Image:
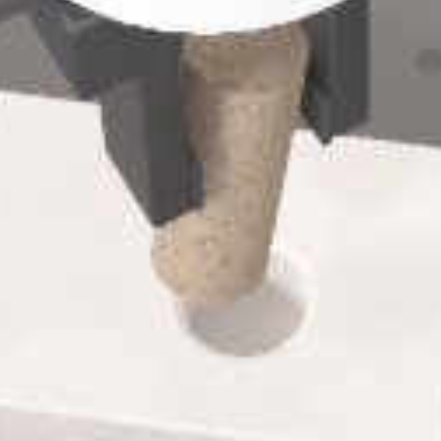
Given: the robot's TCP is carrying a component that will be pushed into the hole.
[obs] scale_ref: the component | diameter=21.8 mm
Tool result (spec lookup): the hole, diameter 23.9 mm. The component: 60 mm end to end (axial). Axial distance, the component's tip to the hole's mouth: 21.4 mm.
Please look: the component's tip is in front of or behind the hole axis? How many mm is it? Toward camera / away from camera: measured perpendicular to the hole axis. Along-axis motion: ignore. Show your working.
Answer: Tip at [210, 255], hole at [245, 295]
Gap along the axis ≈ 21.4 mm
Pushed straight in, it lands at [215, 311]
Its miss has a component of 13.3 px toward the viewer
Scale that way ≈ 4.66 px/mm
Offset = 13.3 / 4.66 = 2.9 mm
Final answer: in front, 2.9 mm
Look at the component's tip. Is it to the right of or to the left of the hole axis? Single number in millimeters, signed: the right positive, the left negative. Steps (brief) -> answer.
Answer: Tip at [210, 255], hole at [245, 295]
Gap along the axis ≈ 21.4 mm
Pushed straight in, it lands at [215, 311]
Its miss has a component of 31.4 px to the left
Scale that way ≈ 5.25 px/mm
Offset = 31.4 / 5.25 = 6.0 mm
Final answer: -6.0
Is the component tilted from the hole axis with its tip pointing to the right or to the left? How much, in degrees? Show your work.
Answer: Tip at [210, 255]
50 mm back along its center line: [239, 82]
If it were straight, that would be at [195, 107]
The difference has a component of 45.6 px to the right
At about 5.84 px/mm, that's 45.6 / 5.84 = 7.8 mm
Its upper end leans asin(7.8 / 50) = 9° that way, so its tip points to the left
Final answer: left, 9 degrees
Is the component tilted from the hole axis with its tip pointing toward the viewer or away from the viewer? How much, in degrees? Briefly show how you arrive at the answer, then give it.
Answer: Tip at [210, 255]
50 mm back along its center line: [239, 82]
If it were straight, that would be at [195, 107]
The difference has a component of 23.5 px away from the viewer
At about 4.9 px/mm, that's 23.5 / 4.9 = 4.8 mm
Its upper end leans asin(4.8 / 50) = 6° that way, so its tip points toward the viewer
Final answer: toward, 6 degrees
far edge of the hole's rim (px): [240, 241]
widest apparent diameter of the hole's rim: 125 px
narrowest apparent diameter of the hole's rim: 110 px
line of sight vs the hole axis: 29 degrees
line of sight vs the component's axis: 36 degrees
